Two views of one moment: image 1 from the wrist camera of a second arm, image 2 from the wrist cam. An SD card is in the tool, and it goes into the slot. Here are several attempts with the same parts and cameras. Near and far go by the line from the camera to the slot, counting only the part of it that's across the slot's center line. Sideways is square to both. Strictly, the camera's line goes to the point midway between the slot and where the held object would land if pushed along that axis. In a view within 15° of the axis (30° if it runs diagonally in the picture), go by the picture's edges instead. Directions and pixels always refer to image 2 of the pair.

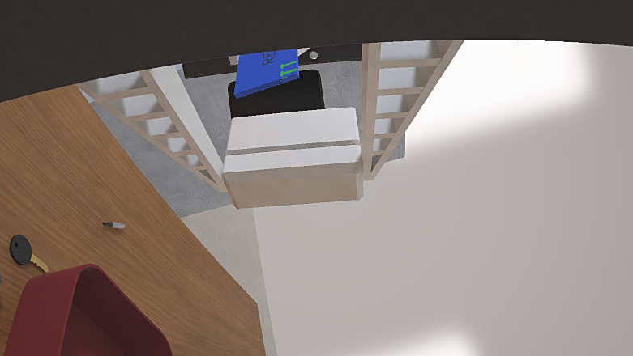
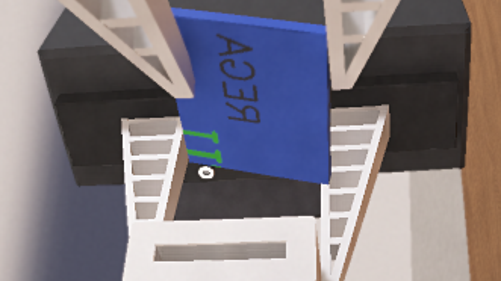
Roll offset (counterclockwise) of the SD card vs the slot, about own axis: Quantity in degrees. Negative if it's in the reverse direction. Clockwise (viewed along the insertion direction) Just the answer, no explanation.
-13

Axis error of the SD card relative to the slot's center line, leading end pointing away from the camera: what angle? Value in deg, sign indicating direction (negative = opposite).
-1
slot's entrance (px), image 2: (219, 251)
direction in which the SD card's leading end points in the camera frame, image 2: [0.02, 0.72, 0.70]
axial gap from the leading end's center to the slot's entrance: 23.4 mm

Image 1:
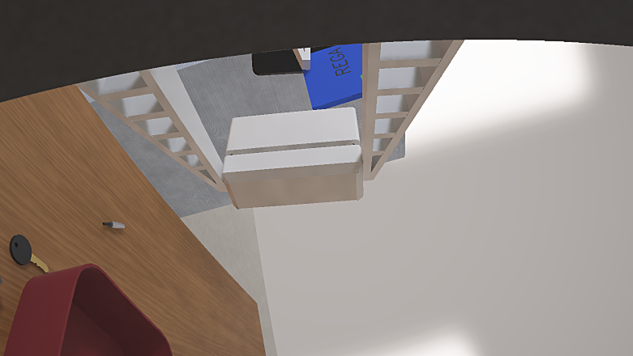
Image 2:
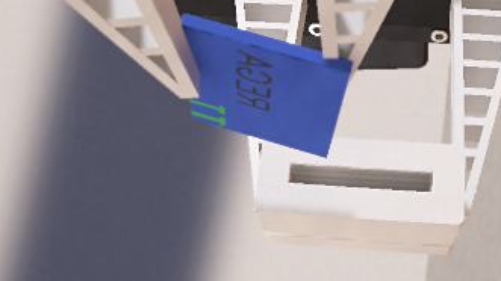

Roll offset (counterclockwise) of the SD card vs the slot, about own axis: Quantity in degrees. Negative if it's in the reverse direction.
-10

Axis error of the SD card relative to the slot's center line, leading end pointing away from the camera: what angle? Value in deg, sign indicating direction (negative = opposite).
2
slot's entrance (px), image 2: (361, 177)
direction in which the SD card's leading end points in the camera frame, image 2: [-0.08, 0.44, 0.90]
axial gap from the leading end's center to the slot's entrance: 8.9 mm

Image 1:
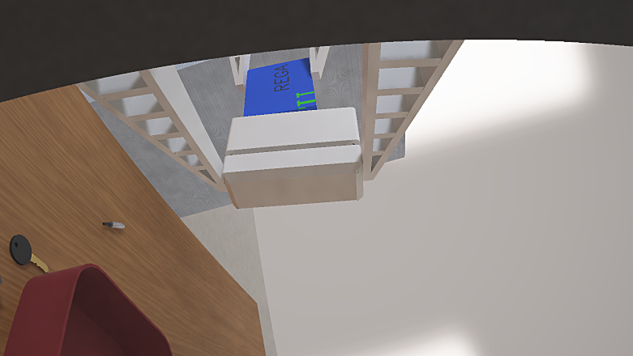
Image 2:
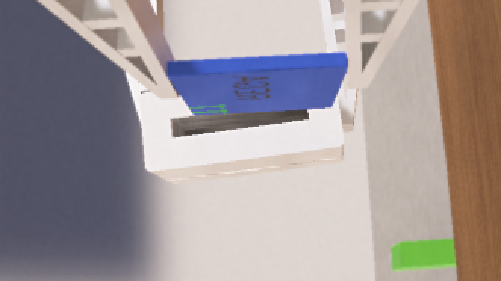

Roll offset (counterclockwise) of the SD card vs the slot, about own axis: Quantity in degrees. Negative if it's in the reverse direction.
-4

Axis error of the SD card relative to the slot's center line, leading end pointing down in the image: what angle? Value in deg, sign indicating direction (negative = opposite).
-2
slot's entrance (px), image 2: (239, 119)
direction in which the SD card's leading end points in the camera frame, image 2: [-0.05, 0.20, 0.98]
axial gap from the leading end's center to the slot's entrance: 8.1 mm

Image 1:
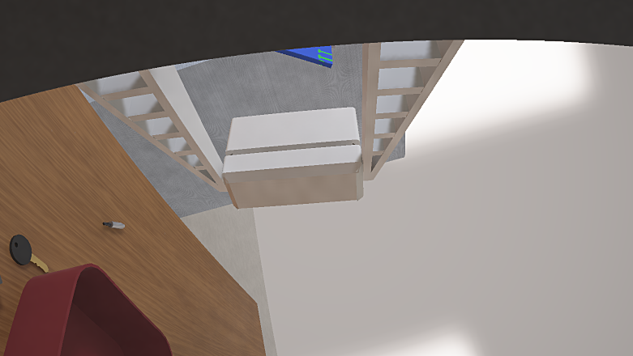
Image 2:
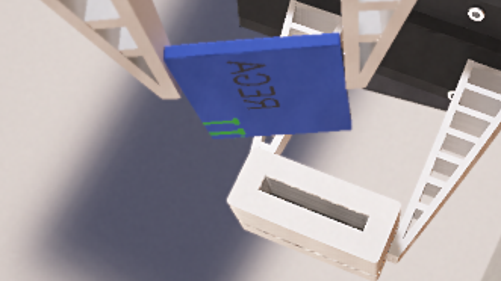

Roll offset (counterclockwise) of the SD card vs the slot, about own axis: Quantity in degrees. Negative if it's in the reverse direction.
25

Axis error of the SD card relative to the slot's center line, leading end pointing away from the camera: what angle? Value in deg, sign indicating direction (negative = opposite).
2
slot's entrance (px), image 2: (313, 203)
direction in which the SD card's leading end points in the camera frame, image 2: [0.10, 0.40, 0.91]
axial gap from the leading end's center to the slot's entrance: 43.3 mm

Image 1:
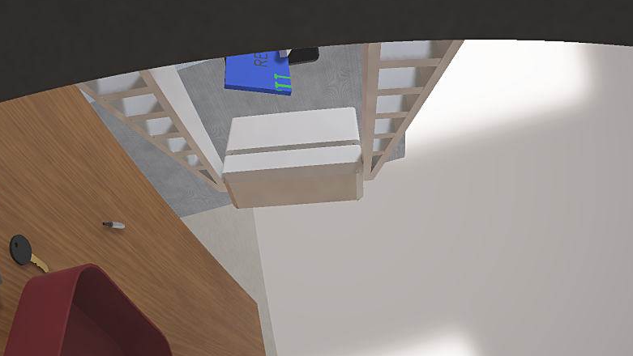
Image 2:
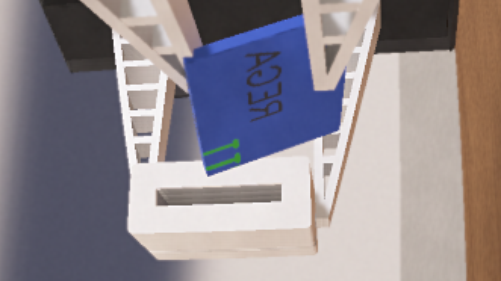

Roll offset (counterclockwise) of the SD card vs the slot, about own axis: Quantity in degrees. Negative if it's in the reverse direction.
22

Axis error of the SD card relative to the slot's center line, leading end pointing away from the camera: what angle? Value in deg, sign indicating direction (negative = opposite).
-5
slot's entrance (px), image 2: (218, 195)
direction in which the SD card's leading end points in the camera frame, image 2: [-0.03, 0.56, 0.83]
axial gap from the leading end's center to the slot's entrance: 23.5 mm

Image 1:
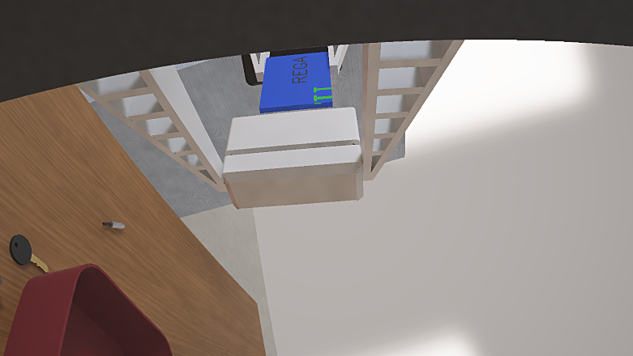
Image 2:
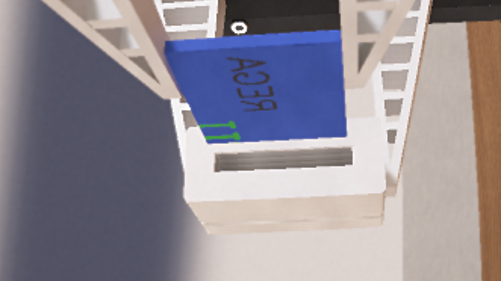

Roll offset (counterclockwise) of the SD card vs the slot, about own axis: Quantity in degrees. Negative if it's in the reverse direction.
0

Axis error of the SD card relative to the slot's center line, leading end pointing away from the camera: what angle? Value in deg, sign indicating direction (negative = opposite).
0
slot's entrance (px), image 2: (283, 159)
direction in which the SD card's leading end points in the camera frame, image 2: [0.06, 0.45, 0.89]
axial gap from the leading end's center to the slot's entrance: 11.2 mm
